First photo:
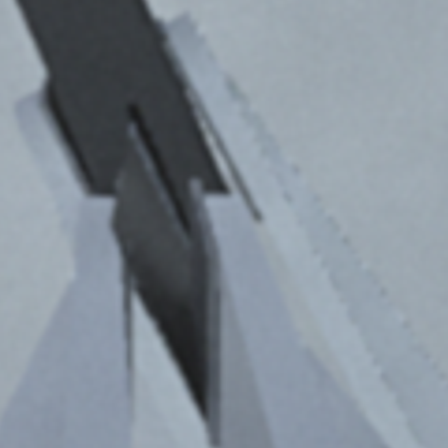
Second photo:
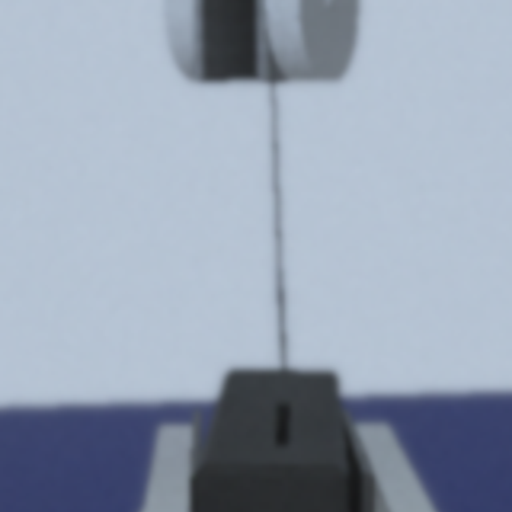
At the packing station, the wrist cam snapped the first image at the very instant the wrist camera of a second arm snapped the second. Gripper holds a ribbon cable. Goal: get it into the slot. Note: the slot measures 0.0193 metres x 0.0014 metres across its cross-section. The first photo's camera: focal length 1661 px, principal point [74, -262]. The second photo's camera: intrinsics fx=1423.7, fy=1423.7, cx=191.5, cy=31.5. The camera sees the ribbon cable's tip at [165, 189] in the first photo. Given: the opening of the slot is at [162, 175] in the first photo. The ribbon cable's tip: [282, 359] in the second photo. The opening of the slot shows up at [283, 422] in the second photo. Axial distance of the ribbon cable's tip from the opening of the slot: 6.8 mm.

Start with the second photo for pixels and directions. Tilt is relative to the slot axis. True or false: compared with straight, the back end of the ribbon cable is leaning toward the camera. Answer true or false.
false
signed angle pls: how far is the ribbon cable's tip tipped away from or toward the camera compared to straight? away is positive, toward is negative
-4°
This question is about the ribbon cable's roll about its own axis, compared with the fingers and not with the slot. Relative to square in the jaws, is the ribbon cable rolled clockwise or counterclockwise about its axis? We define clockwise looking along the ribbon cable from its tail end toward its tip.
counterclockwise
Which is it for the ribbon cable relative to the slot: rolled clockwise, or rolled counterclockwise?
counterclockwise
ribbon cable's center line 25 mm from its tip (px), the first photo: [162, 237]
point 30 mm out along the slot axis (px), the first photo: [174, 245]
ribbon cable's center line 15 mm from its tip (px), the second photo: [277, 220]
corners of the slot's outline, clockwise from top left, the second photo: [279, 401], [291, 401], [288, 445], [274, 445]
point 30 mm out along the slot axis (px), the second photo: [280, 145]
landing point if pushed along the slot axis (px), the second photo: [283, 422]
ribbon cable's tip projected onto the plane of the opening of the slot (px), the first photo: [162, 175]
